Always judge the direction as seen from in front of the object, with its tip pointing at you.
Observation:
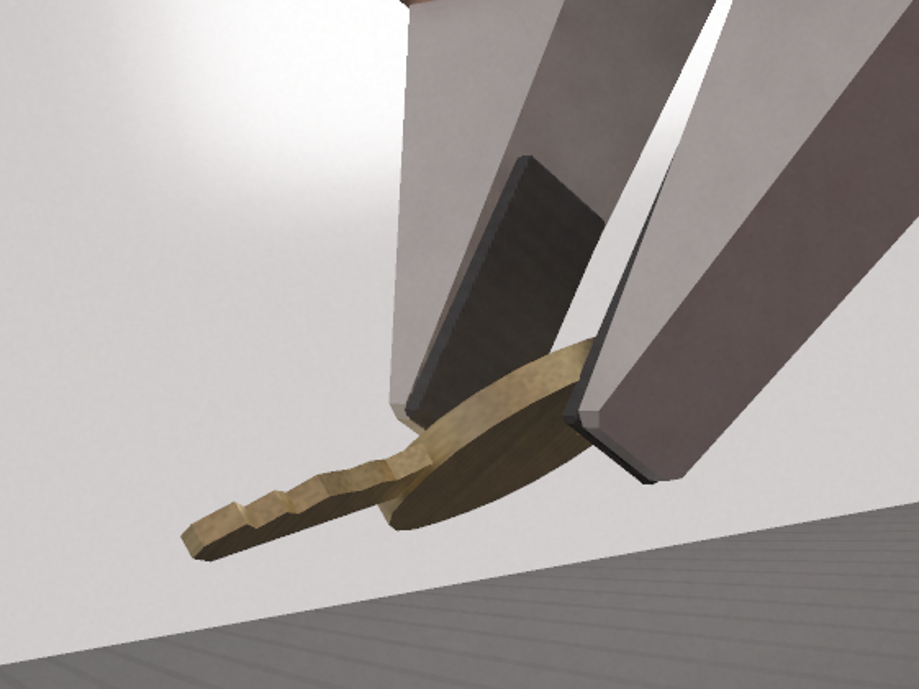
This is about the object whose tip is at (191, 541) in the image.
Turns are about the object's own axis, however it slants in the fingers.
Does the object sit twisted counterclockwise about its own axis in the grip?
yes
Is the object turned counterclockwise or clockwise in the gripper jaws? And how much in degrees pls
31.2° counterclockwise
